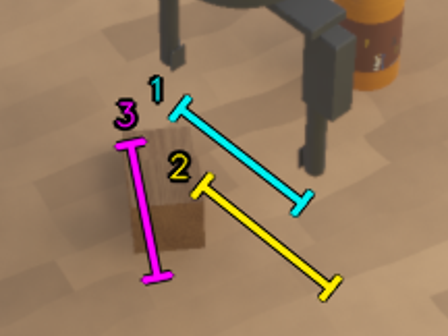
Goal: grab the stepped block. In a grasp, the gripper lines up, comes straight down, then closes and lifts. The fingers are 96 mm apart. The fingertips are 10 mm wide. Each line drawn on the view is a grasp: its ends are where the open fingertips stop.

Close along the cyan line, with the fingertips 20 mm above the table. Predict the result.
The fingers miss it, and close on air.
